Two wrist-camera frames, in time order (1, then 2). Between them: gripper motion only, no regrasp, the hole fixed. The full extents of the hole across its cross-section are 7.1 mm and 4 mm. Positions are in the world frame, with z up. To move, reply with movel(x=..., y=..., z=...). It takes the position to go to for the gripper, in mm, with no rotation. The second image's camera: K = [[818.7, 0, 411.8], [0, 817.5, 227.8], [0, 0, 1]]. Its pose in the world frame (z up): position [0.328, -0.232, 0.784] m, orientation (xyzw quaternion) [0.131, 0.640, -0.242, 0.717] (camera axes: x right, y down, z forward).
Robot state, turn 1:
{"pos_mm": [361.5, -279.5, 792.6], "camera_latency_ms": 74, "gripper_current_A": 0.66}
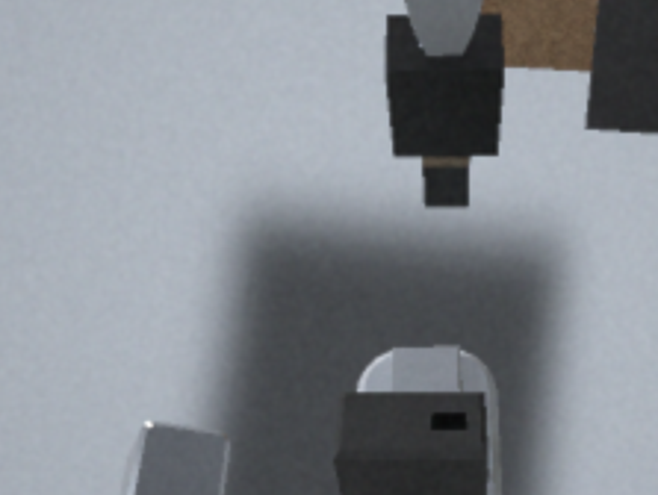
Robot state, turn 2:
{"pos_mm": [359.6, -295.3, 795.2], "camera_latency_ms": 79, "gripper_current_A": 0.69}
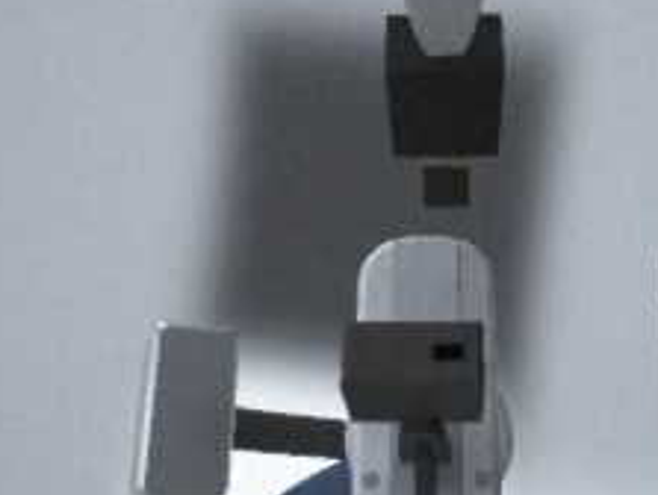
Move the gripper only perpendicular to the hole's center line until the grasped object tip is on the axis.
movel(x=359.6, y=-297.8, z=795.6)
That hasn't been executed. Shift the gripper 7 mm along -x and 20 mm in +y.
movel(x=352.6, y=-275.3, z=795.2)
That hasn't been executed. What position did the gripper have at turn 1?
[361.5, -279.5, 792.6]
